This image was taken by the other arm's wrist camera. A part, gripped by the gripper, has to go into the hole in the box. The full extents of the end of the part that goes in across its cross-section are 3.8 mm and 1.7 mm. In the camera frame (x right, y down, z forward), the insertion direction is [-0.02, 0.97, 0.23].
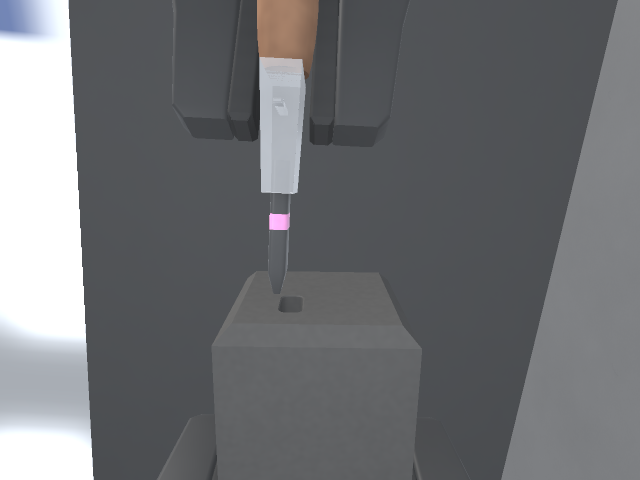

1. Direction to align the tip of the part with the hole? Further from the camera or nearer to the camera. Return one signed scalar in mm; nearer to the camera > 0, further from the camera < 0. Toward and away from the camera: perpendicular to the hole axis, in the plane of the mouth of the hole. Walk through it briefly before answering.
Tip at [277, 291], hole at [291, 303]
Gap along the axis ≈ 1.1 mm
Pushed straight in, it lands at [277, 302]
Its miss has a component of 1.7 px further from the camera
Scale that way ≈ 3.73 px/mm
Offset = 1.7 / 3.73 = 0.5 mm
Answer: 0.5

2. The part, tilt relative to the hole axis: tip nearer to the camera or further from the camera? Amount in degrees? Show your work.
If it were straight, the part would be seen about 70° from end-on
It's seen about 75° from end-on
Its tail end leans 75 - 70 = 5° further from the camera, so its tip points nearer to the camera
Answer: nearer, 5°

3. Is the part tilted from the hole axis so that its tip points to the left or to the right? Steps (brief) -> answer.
Tip at [277, 291]
20 mm back along its center line: [285, 86]
If it were straight, that would be at [275, 81]
The difference has a component of 9.4 px to the right
At about 10.88 px/mm, that's 9.4 / 10.88 = 0.9 mm
Its tail end leans asin(0.9 / 20) = 3° that way, so its tip points to the left
Answer: left

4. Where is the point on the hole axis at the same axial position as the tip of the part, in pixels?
[291, 293]
